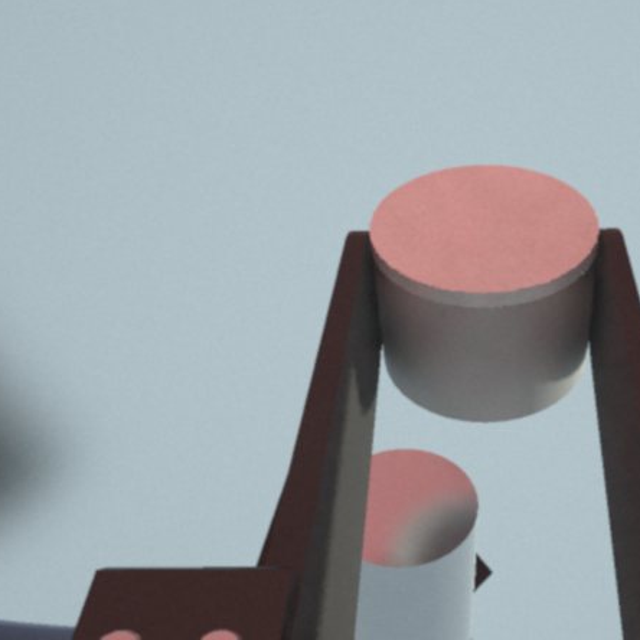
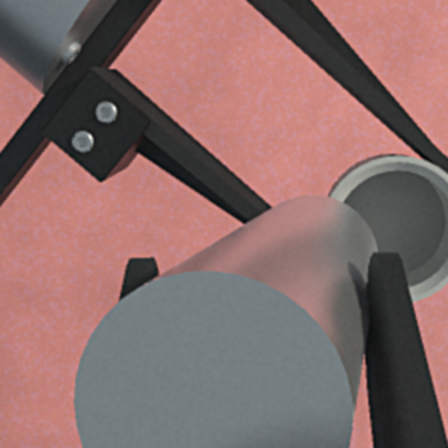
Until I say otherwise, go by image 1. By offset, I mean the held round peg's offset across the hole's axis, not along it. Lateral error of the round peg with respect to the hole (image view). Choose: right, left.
Left
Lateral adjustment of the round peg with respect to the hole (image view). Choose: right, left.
Right
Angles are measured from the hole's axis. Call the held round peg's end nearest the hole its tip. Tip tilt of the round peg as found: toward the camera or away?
As found, the tip is tilted 3° away from the camera.
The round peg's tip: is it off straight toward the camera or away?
Away, by 3°.
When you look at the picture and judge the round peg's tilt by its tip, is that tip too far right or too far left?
The tip is too far right.
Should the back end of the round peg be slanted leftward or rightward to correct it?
It should be slanted rightward.
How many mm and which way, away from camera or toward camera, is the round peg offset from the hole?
10.2 mm toward the camera.
